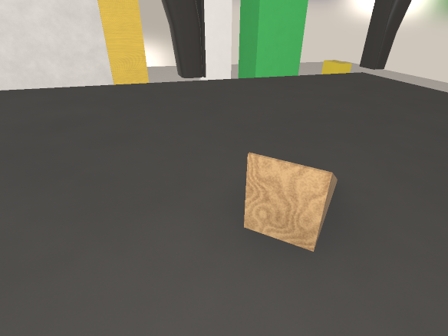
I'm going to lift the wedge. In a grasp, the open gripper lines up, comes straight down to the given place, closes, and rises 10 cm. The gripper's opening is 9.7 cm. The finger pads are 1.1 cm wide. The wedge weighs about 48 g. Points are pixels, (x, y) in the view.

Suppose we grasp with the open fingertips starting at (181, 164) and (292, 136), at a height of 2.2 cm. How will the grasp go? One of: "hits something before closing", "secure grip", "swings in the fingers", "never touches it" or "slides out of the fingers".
never touches it
